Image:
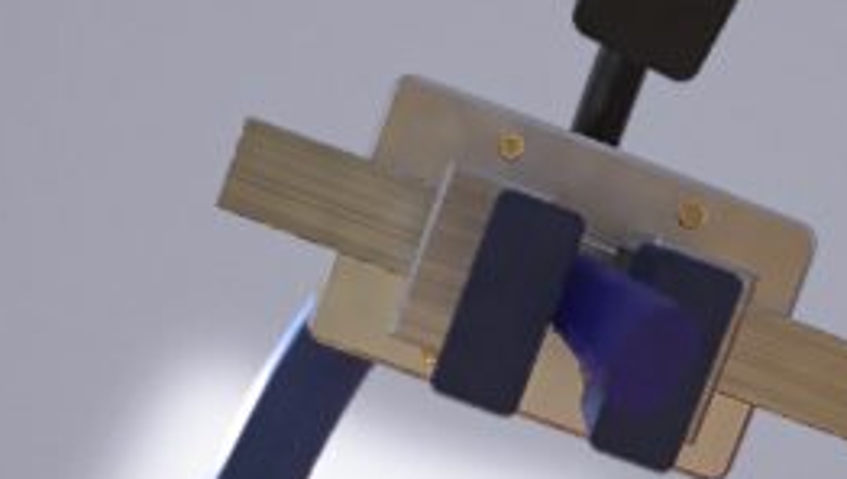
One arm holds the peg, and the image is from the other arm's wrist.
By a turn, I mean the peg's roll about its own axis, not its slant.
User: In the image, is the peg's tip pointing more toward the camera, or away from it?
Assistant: Toward
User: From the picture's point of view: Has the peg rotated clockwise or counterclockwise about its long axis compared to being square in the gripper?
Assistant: Clockwise
